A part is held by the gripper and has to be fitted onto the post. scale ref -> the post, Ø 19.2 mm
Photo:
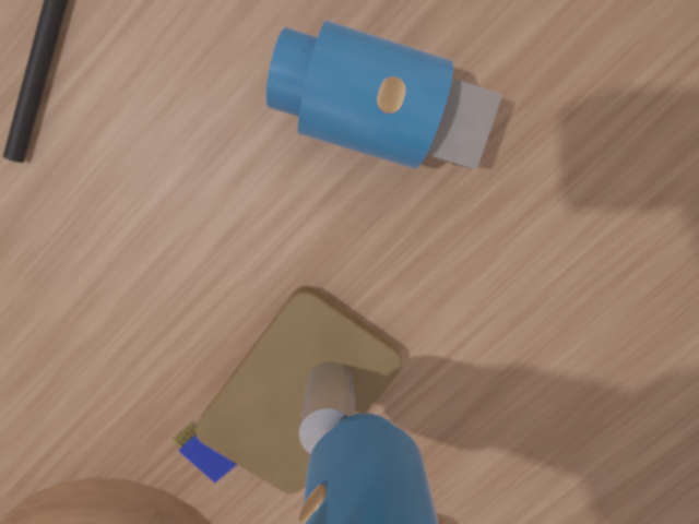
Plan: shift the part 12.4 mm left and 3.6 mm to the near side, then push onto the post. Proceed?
Yes. It's already straight, so go ahead.

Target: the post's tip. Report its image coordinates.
(327,434)

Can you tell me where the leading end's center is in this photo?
(364,446)

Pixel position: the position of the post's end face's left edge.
(299,434)

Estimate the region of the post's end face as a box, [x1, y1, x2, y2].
[299, 408, 355, 458]

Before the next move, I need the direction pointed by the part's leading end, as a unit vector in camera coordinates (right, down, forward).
[0.00, -0.24, 0.97]

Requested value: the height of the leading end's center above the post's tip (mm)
1.7 mm

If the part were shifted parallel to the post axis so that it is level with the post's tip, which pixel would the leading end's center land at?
(364,442)
